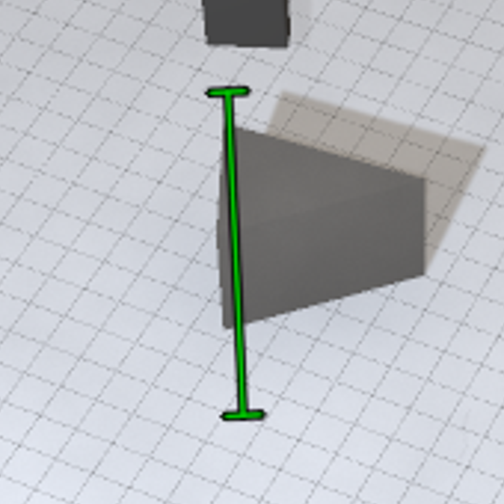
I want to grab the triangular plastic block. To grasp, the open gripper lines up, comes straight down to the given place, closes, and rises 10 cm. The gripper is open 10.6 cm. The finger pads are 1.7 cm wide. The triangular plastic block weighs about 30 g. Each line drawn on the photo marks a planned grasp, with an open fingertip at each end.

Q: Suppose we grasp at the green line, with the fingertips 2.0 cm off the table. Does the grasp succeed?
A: Yes
